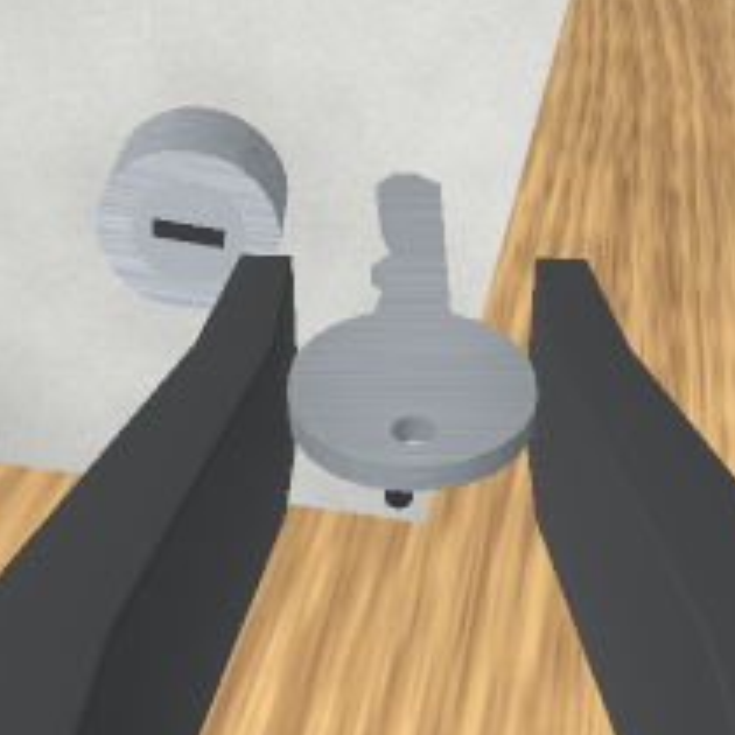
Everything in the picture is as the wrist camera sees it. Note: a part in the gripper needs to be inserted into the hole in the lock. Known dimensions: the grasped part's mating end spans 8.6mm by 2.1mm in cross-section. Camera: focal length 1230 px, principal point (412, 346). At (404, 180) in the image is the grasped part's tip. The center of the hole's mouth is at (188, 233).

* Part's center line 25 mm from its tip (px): (408, 292)
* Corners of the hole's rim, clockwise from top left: (153, 218), (225, 230), (223, 248), (151, 236)
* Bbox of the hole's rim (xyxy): [151, 218, 225, 248]
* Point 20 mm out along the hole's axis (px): (163, 318)
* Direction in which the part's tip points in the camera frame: [-0.02, -0.60, 0.80]
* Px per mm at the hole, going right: 7.9
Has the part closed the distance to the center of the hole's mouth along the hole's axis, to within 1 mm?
Yes
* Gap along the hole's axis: 0.2 mm
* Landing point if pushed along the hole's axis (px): (404, 179)
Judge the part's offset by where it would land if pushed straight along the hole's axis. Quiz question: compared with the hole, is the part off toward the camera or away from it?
Toward it
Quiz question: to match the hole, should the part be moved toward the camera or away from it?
Away from it
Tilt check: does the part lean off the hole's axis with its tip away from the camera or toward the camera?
Toward
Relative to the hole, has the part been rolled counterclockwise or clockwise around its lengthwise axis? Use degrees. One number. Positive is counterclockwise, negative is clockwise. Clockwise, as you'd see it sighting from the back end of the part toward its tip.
10.7
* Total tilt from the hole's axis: 2.5°
